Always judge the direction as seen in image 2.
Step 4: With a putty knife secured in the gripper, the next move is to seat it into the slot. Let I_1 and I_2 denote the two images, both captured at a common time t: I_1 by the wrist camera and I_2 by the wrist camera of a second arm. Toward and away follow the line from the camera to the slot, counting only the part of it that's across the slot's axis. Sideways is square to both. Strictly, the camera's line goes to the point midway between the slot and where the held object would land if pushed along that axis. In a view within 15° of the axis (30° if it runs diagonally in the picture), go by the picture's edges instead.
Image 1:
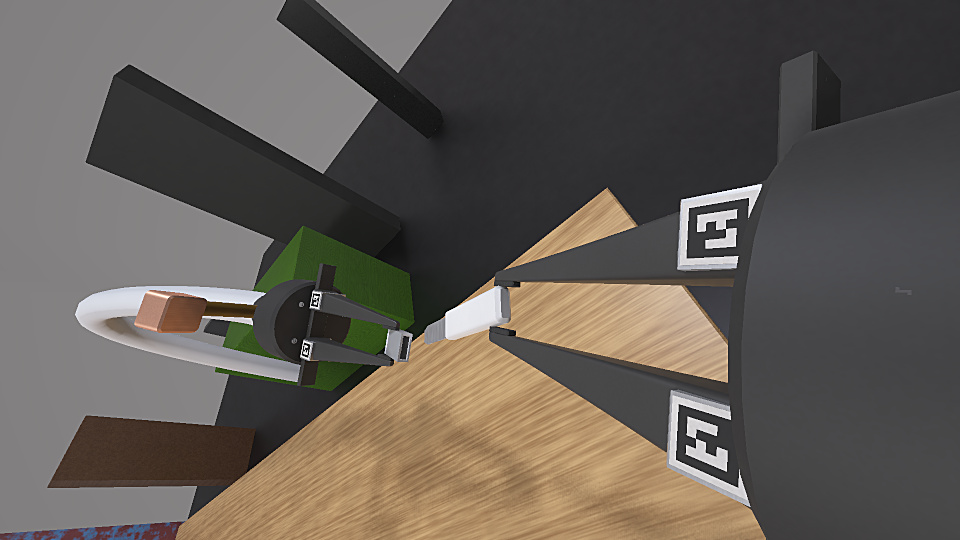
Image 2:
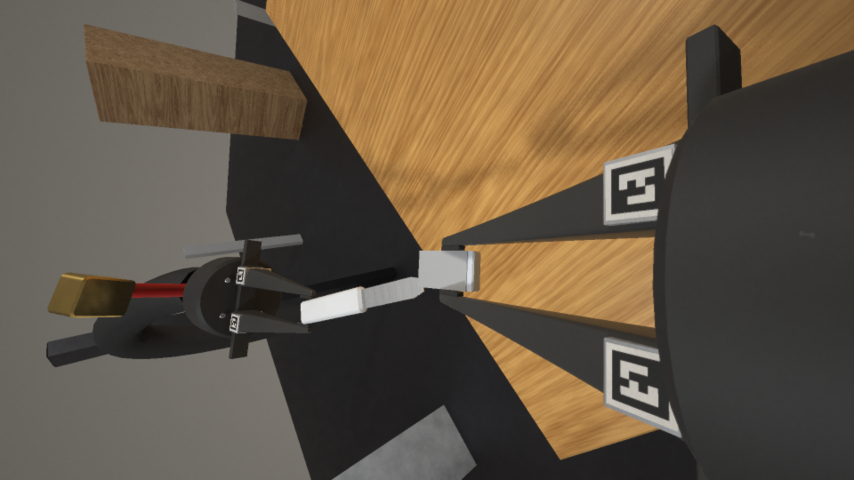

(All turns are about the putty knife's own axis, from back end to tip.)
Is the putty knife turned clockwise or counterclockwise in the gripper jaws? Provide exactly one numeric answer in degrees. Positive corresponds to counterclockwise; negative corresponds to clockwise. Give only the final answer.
-0.6
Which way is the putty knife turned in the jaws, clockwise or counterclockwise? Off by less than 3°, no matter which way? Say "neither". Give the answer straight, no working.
neither
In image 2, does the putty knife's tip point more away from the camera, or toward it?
Toward
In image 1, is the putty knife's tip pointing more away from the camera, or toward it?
Away
